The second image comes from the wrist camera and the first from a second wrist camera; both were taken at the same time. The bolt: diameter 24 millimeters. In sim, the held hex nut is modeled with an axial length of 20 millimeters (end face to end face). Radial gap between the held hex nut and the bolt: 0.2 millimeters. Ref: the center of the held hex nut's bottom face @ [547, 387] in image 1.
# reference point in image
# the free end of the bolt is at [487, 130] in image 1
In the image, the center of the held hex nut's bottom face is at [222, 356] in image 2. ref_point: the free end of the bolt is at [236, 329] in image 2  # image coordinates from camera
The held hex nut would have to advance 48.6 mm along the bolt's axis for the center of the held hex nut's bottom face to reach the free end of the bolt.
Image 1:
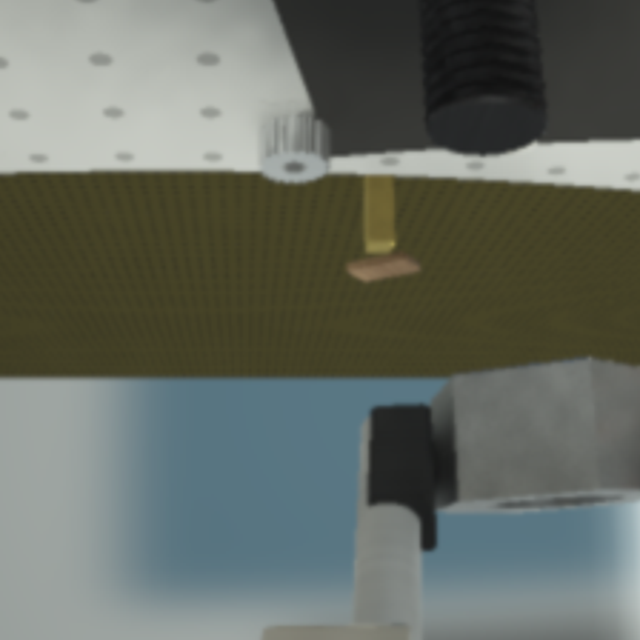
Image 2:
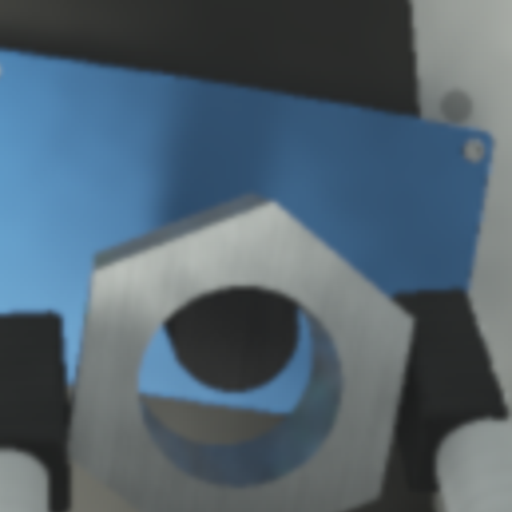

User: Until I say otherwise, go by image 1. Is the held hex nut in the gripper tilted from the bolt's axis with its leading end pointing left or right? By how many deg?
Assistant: 0 degrees
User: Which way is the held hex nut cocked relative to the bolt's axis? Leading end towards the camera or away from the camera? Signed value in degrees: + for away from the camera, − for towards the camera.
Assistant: 0
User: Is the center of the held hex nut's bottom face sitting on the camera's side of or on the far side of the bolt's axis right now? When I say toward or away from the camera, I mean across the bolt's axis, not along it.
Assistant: Far side
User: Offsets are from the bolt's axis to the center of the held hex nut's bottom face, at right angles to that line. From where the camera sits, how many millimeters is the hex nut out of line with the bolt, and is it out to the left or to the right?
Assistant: 7.1 mm, to the right
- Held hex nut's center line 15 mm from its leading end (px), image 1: [553, 471]
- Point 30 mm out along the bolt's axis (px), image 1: [498, 281]
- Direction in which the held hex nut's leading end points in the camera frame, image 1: [-0.05, -0.98, 0.21]
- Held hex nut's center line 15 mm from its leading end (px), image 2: [236, 379]
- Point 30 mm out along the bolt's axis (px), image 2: [260, 360]
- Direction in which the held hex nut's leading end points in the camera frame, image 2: [0.01, -0.12, 0.99]
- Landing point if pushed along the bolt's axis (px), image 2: [192, 305]
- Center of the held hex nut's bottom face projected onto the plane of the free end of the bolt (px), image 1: [526, 140]
